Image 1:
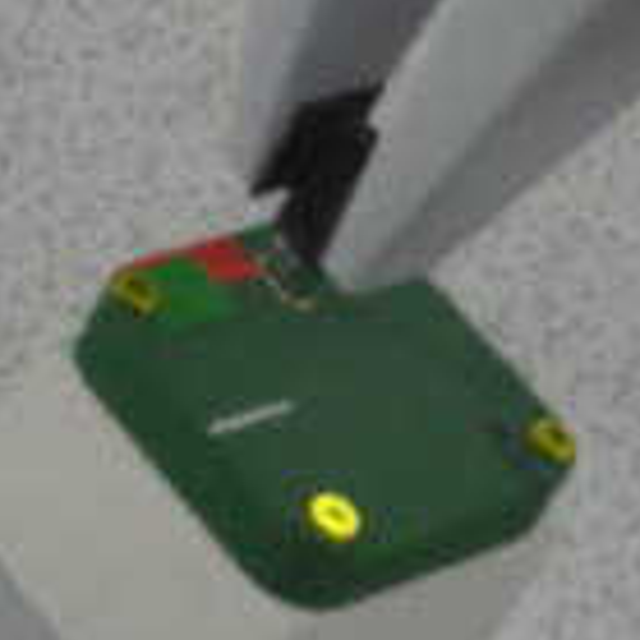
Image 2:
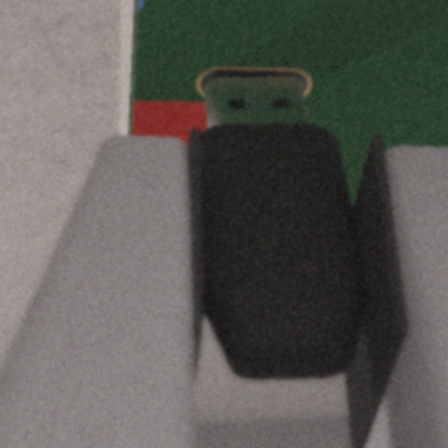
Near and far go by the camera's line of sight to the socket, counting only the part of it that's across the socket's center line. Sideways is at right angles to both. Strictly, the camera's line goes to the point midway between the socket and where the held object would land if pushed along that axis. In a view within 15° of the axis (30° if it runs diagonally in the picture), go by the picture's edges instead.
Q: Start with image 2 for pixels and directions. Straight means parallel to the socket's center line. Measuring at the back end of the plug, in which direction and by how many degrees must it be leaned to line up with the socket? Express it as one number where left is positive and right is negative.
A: +2.3°

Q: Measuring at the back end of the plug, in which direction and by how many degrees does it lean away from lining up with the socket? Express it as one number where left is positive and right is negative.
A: -2.3°

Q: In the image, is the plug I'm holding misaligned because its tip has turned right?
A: No
